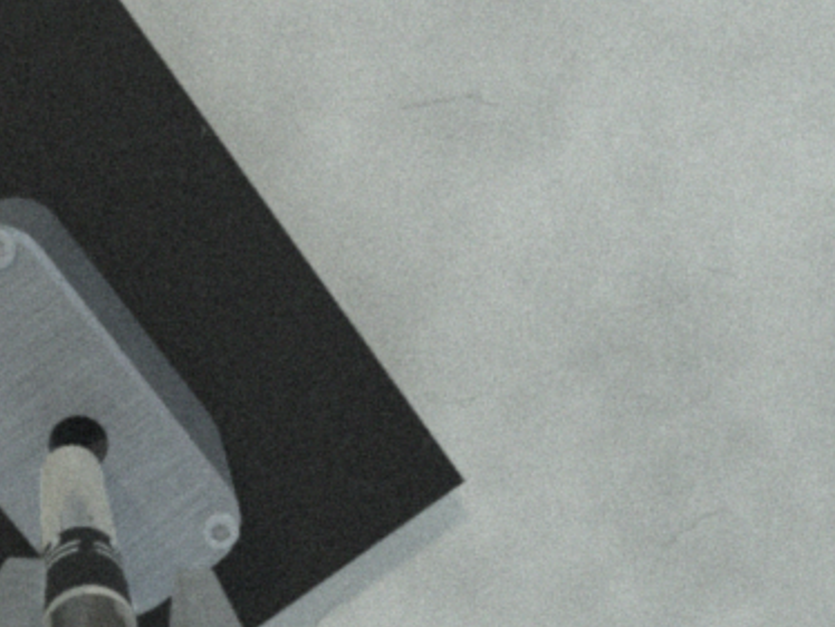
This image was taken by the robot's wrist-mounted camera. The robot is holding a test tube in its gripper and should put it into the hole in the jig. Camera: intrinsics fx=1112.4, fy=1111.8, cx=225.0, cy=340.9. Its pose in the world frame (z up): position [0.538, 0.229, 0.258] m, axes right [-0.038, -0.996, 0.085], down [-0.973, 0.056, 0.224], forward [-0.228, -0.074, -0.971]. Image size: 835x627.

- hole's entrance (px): (78, 444)
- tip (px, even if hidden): (70, 473)
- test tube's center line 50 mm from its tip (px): (82, 576)
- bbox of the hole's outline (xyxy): [48, 415, 108, 472]
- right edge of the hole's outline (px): (108, 448)
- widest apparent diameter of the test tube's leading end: 55 px
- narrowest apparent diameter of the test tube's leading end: 52 px
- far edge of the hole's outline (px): (74, 472)
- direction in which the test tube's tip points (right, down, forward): [-0.16, -0.12, 0.98]
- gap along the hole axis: 10.0 mm
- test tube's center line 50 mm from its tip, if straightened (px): (49, 621)
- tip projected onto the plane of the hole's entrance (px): (73, 453)
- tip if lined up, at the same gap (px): (75, 464)
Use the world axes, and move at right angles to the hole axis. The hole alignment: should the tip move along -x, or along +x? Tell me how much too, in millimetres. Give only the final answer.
+x, 1.6 mm
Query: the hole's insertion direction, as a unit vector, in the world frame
[0.00, 0.00, -1.00]
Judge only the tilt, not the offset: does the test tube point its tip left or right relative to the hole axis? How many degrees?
left, 3.5 deg
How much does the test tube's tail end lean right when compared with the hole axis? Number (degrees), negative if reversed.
3.5
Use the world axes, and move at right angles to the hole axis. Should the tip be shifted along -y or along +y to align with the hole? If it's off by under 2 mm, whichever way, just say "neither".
neither
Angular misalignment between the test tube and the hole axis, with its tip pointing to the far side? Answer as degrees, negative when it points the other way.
6.6
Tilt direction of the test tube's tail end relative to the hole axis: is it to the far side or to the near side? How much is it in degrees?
near side, 6.6 deg
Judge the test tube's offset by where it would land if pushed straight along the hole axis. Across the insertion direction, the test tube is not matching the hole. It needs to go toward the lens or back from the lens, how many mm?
Toward the lens, 1.7 mm.
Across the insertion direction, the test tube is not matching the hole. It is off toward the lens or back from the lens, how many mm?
Back from the lens, 1.7 mm.
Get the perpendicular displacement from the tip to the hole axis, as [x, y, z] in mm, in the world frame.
[1.6, -0.9, 0.0]
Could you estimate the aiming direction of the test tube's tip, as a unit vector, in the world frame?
[-0.10, 0.08, -0.99]
